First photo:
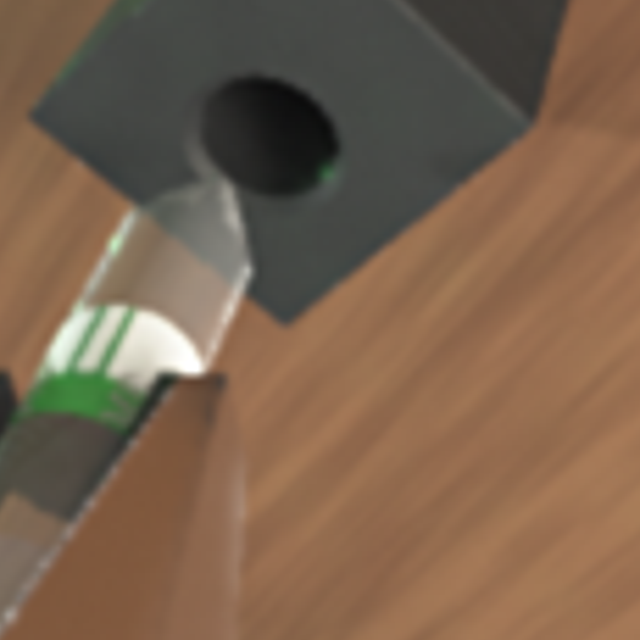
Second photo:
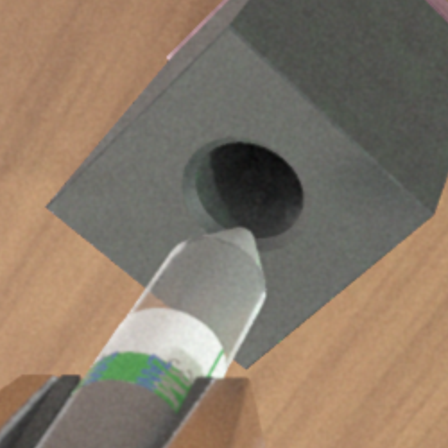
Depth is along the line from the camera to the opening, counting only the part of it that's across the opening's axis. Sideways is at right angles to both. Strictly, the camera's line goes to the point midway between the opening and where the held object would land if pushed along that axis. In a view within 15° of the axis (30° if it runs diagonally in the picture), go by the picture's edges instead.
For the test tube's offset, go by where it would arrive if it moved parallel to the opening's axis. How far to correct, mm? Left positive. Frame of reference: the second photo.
2.0 mm
